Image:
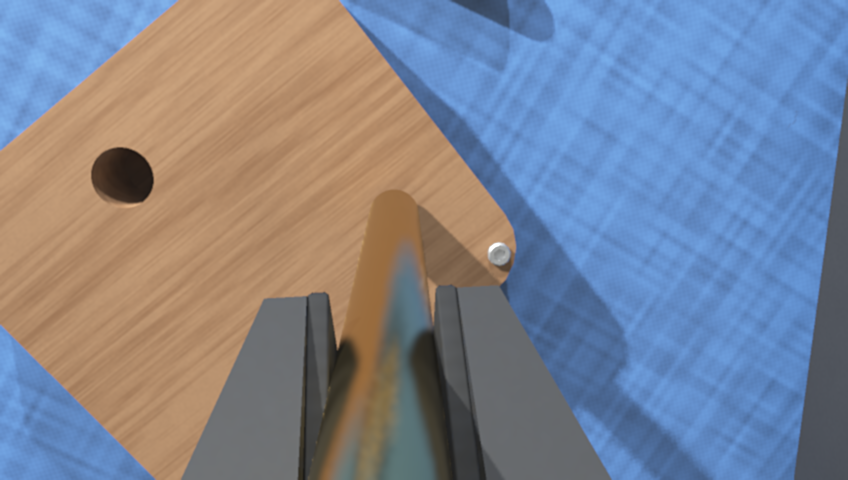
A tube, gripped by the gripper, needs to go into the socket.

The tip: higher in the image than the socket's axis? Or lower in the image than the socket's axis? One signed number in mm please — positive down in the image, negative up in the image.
6.8
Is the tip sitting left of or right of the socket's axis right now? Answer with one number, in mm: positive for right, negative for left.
48.6
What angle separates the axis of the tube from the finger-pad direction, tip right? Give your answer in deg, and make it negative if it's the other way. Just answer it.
2
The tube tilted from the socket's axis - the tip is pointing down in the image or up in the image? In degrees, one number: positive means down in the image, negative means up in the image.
-1
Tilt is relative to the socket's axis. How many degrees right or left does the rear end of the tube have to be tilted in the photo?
2° right.
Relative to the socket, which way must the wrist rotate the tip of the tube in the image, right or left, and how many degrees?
Left, 2 degrees
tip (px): [394, 213]
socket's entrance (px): [122, 177]
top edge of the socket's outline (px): [119, 147]
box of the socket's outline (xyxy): [91, 147, 153, 208]
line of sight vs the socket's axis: 20°
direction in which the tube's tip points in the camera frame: [-0.03, -0.22, 0.97]
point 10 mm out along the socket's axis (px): [102, 185]
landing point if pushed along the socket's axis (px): [393, 211]
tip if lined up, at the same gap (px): [118, 179]
